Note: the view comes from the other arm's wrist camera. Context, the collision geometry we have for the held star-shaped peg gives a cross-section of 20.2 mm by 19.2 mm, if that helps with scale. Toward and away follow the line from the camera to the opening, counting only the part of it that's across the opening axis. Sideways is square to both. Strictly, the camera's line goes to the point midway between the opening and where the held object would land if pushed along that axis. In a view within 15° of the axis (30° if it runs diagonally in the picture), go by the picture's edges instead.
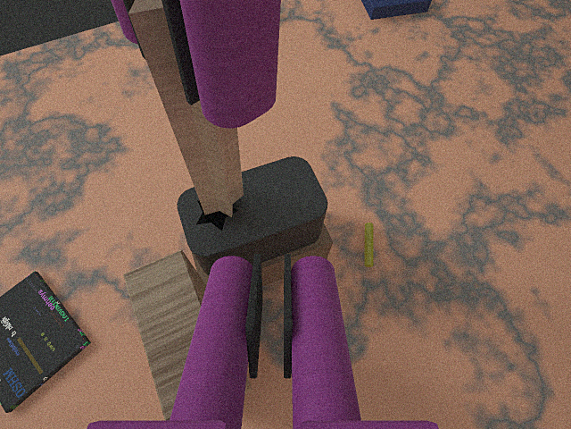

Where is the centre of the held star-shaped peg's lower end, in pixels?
[221, 199]
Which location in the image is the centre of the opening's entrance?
[215, 211]
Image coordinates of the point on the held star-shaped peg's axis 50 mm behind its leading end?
[207, 139]
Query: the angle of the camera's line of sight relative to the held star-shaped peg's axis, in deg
25 degrees
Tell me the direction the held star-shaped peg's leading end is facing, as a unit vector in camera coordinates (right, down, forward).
[-0.07, 0.37, 0.93]
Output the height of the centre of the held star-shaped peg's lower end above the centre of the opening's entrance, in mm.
2.8 mm
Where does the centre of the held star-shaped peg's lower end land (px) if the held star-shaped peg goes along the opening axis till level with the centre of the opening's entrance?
[222, 202]
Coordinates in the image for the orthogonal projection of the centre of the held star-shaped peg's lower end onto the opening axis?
[214, 208]
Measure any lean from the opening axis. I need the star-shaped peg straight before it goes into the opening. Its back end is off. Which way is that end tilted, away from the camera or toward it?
Toward the camera.
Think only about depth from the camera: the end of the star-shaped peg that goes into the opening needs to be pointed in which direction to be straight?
Toward the camera
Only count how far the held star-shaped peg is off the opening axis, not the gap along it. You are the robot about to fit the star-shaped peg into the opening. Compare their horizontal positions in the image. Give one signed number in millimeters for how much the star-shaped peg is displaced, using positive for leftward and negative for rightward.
-4.4 mm
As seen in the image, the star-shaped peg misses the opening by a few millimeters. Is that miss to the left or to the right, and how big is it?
To the right, 4.4 mm
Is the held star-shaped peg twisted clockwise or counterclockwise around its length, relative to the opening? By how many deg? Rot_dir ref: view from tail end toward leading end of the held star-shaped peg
Counterclockwise, 10 degrees
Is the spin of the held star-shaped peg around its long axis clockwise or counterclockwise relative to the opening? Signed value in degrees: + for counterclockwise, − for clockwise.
10
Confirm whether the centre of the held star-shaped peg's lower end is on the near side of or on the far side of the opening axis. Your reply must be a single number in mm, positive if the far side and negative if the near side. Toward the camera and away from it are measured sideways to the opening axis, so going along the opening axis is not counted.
3.8
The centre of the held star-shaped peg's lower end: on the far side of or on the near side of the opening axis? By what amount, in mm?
Far side, 3.8 mm
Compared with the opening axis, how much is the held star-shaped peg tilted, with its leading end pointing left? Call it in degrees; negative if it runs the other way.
1
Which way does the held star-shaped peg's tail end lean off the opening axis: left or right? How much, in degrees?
Right, 1 degree
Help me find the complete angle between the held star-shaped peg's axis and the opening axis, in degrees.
6 degrees
